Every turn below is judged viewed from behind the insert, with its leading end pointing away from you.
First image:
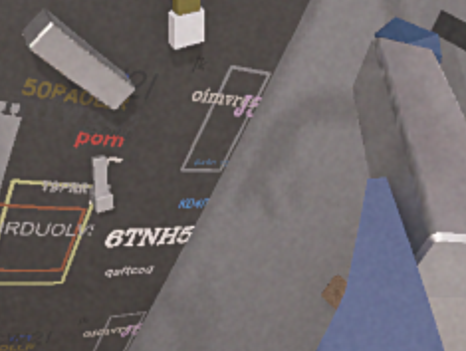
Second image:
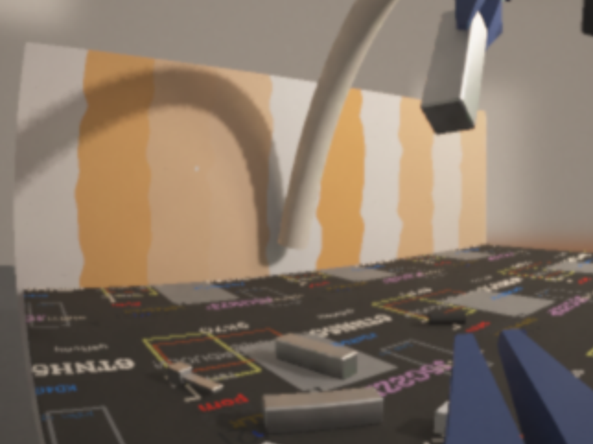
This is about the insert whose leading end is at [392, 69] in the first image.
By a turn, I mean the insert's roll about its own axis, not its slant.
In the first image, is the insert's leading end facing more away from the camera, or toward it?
away
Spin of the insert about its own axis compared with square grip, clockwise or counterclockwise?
clockwise
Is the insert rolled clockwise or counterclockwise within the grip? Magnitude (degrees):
clockwise, 17°
